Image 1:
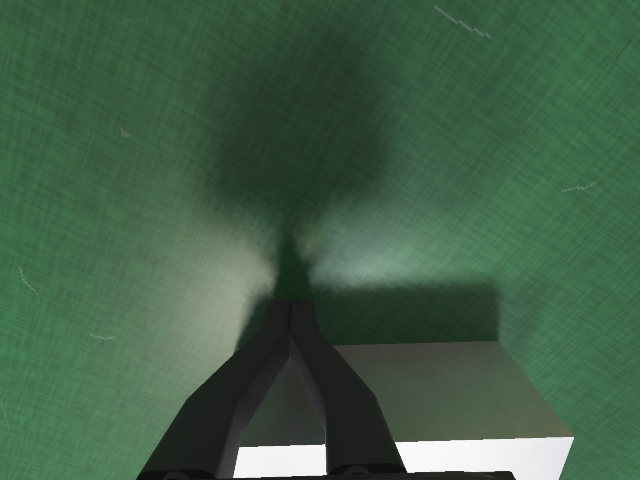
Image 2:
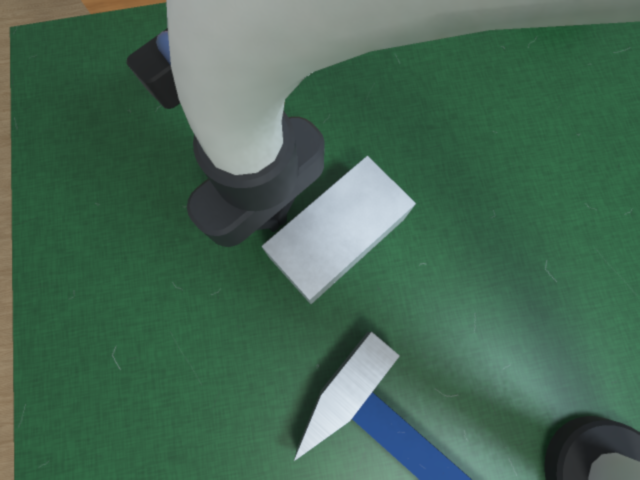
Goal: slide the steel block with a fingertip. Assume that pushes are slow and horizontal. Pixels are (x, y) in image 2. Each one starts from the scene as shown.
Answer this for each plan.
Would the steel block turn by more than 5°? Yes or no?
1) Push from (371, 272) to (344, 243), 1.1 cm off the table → No
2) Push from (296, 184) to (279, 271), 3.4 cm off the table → Yes
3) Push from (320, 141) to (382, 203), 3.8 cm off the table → Yes
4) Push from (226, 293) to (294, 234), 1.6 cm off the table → Yes
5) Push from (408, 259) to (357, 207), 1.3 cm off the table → Yes
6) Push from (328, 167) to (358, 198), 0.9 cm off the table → Yes
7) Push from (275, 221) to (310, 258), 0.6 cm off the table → Yes
